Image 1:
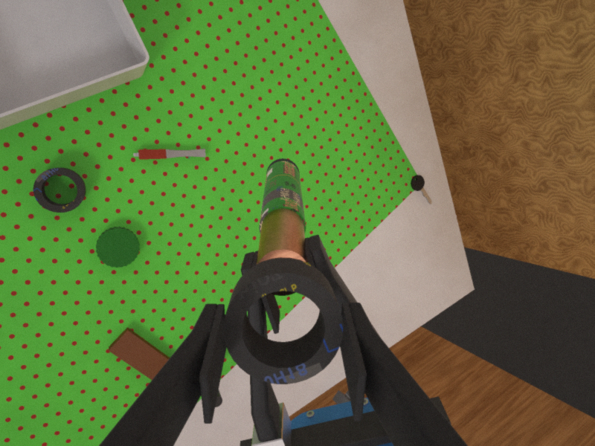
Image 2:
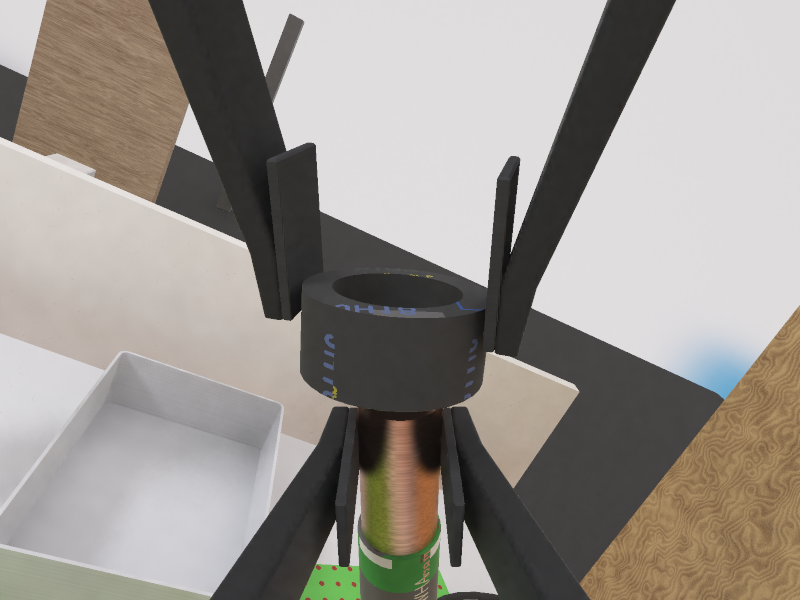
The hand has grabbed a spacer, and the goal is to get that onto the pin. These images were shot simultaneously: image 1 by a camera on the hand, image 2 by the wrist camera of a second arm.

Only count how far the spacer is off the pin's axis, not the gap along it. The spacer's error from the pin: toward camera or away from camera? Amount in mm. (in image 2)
Toward camera, 8.6 mm.

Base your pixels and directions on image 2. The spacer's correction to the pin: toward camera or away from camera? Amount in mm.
Away from camera, 8.6 mm.

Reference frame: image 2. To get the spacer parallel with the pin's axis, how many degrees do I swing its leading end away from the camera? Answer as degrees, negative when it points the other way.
10.9

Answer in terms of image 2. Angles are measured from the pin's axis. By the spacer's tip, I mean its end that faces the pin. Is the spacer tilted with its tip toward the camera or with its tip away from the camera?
It's tilted 10.9° with its tip toward the camera.

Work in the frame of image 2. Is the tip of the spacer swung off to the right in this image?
No.

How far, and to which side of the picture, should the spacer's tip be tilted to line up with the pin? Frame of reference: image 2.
3.9° to the right
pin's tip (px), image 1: (282, 273)
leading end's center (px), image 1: (283, 308)
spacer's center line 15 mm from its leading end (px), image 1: (283, 324)
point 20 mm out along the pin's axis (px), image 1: (282, 299)
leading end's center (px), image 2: (391, 369)
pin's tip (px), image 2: (400, 392)
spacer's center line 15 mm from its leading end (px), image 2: (396, 310)
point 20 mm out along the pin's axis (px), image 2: (400, 326)
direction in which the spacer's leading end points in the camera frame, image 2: [-0.07, 0.96, 0.27]
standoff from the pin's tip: 13.1 mm
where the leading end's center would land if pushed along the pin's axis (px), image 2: (391, 413)
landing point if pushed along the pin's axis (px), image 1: (283, 290)
